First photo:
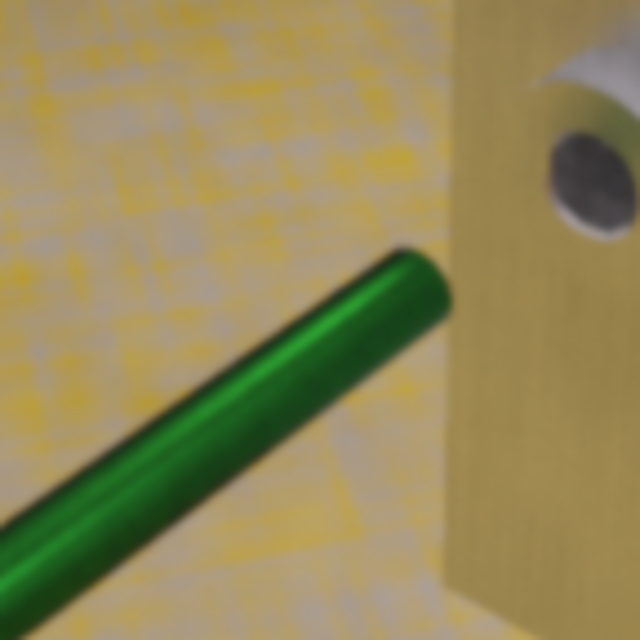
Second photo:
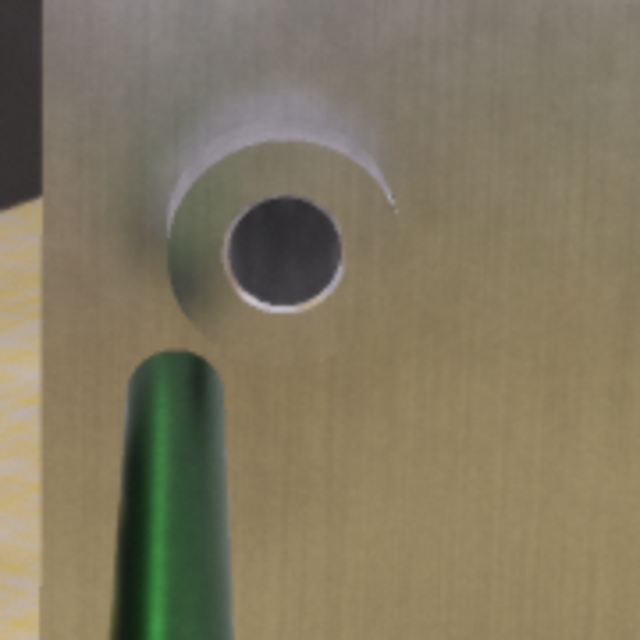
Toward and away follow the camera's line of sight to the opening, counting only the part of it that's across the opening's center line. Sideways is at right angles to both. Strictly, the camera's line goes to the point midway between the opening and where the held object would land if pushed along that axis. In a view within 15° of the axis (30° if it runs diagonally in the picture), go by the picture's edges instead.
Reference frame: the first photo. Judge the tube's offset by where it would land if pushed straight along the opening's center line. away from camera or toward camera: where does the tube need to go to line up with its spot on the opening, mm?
toward camera, 10.4 mm
